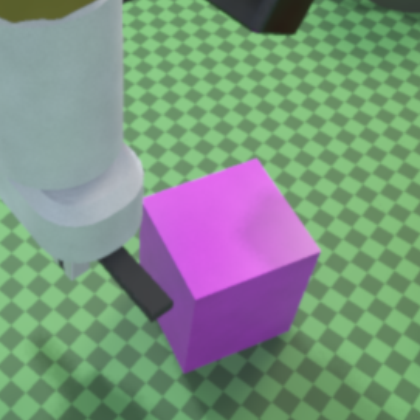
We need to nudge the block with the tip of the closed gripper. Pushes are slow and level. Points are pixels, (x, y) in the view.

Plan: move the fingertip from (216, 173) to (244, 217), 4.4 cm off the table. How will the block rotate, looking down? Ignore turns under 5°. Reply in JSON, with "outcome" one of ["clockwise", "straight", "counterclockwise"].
{"outcome": "clockwise"}

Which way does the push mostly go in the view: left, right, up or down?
down
